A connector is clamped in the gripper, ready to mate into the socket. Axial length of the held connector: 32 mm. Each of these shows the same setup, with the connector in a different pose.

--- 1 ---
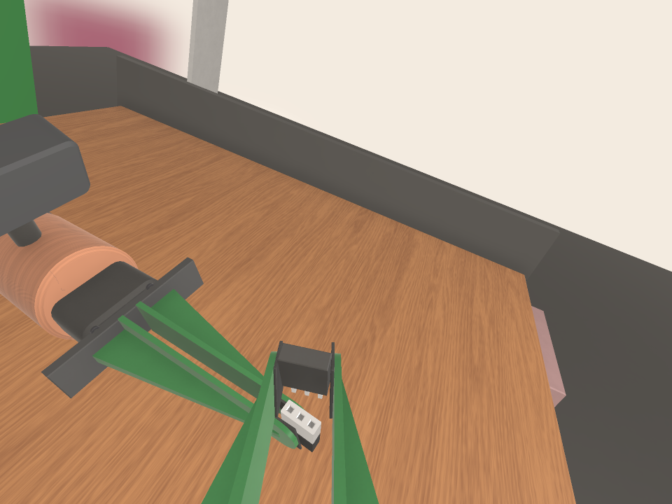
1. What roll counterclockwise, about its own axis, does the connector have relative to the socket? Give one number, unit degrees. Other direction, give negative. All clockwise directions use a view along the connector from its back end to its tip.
+21
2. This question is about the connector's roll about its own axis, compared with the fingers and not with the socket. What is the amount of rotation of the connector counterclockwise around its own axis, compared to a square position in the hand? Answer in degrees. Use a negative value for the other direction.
-11
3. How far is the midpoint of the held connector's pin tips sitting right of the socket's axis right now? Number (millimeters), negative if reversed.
+2.5
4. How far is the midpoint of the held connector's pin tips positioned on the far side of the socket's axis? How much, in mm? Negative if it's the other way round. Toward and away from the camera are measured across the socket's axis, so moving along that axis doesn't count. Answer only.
+4.5
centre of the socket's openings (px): (300, 416)

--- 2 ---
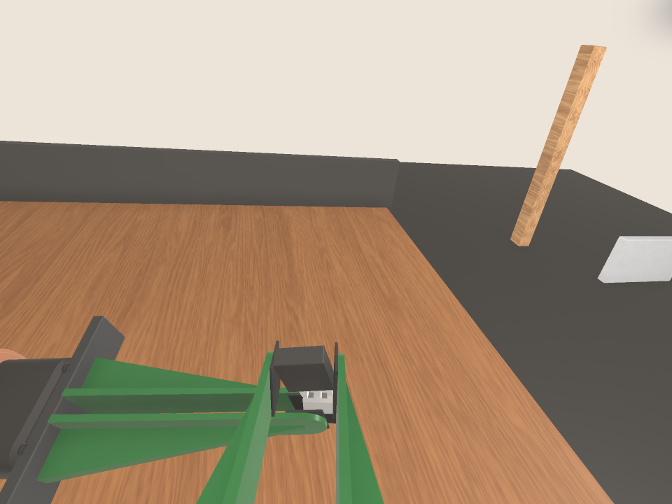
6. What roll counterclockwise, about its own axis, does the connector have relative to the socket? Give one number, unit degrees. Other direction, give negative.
+1
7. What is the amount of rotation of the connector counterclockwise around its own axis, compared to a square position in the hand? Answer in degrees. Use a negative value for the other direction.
0
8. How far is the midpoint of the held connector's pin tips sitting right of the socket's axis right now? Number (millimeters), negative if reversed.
-2.6
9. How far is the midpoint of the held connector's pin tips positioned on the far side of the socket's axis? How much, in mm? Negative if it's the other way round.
-0.1
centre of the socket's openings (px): (324, 395)

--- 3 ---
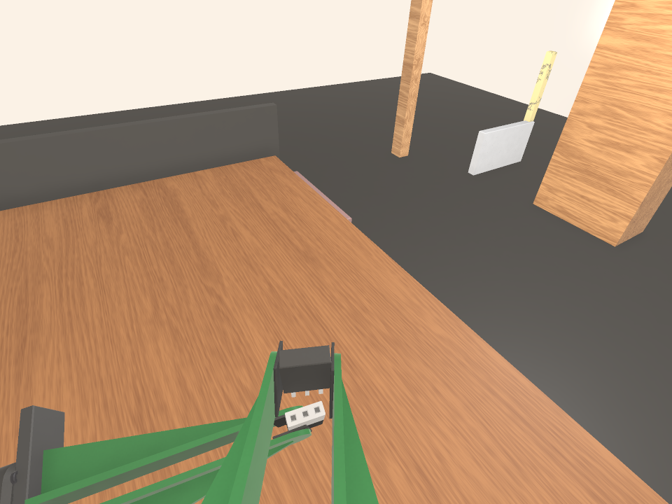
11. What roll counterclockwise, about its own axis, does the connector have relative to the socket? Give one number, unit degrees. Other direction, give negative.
-12
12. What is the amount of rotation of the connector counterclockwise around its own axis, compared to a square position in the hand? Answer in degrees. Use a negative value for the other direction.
+8
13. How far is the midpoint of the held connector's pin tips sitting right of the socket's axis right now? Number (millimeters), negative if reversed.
+0.2
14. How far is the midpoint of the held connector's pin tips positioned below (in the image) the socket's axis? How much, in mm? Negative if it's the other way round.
-3.9
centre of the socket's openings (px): (305, 413)

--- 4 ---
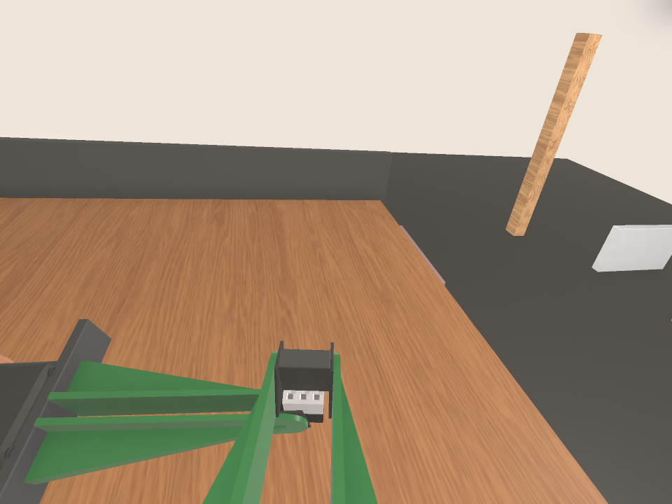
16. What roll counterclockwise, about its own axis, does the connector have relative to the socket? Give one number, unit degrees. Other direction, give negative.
0
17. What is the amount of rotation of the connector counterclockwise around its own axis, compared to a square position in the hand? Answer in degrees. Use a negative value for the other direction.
0
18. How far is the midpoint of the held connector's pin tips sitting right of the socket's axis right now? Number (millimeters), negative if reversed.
+1.6
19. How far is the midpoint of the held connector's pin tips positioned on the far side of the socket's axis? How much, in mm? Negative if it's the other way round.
-0.3
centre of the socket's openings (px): (303, 396)

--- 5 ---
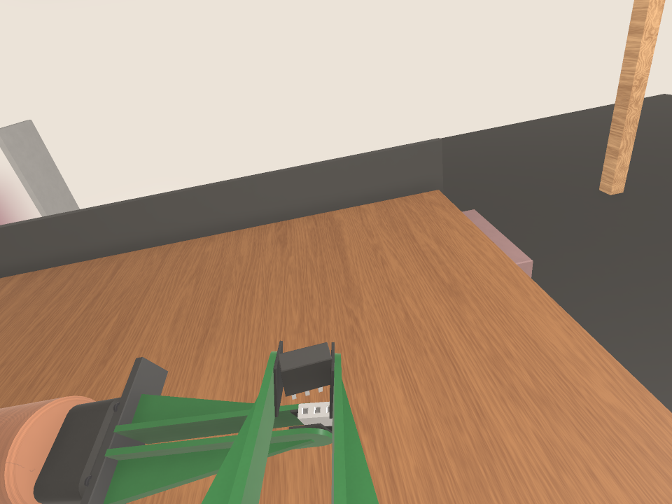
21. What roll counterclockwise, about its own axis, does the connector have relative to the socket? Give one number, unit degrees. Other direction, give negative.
+17
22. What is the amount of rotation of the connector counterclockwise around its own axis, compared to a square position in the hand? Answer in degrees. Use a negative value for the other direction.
+17
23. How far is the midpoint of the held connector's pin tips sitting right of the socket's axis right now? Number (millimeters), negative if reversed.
-0.9
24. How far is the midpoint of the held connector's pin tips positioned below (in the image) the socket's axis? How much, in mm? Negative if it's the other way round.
-2.5
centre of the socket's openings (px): (317, 409)

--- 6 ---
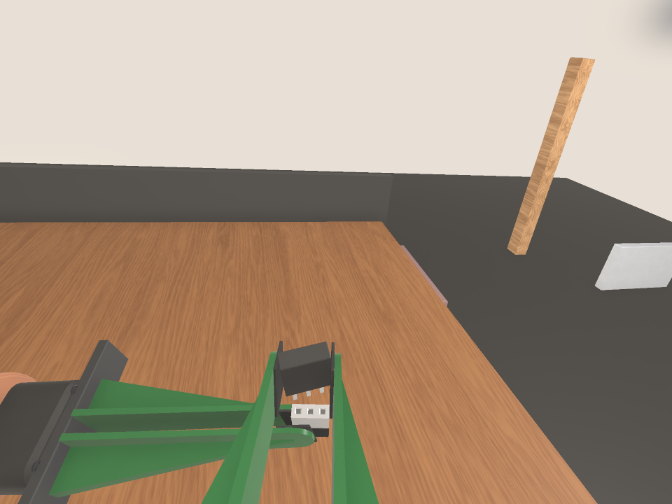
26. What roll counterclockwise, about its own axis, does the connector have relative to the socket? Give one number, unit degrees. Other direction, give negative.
+16
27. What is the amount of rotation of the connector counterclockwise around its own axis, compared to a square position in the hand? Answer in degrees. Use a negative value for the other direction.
+16
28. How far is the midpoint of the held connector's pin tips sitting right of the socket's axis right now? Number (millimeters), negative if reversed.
-0.3
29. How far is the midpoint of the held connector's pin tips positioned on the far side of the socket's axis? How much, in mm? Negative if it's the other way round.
-1.6
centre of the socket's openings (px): (310, 411)

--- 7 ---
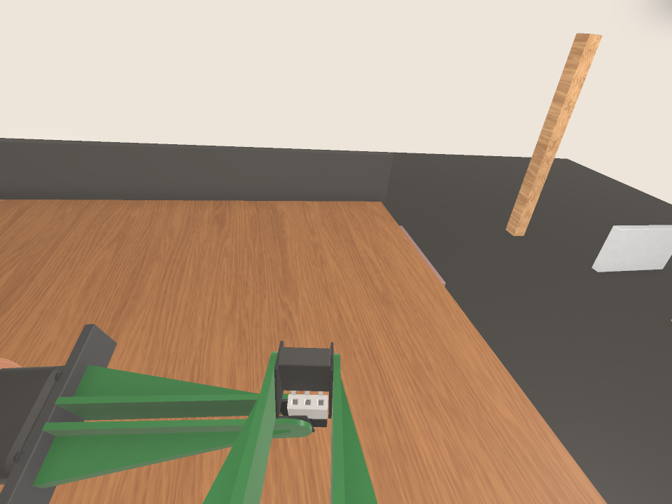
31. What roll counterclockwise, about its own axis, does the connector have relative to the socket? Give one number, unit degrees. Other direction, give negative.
0
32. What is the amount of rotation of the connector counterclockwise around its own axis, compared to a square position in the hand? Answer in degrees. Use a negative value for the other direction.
0
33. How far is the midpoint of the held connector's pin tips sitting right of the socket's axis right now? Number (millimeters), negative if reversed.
0.0
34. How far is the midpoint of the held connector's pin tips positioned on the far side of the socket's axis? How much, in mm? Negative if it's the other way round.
0.0
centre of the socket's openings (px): (307, 401)

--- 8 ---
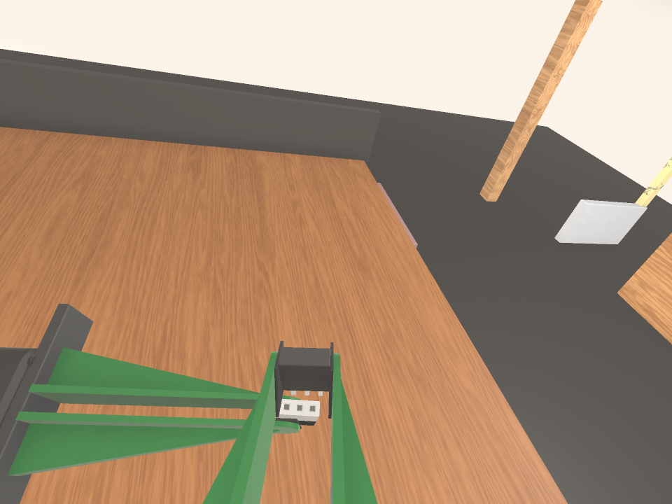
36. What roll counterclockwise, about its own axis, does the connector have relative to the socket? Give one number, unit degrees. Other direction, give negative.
0
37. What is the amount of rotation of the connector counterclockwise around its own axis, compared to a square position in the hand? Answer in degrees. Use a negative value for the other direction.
0
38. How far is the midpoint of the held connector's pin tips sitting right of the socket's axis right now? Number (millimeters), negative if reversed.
+2.1
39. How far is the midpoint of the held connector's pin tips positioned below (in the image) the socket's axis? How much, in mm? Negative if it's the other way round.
-3.3
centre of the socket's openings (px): (299, 407)
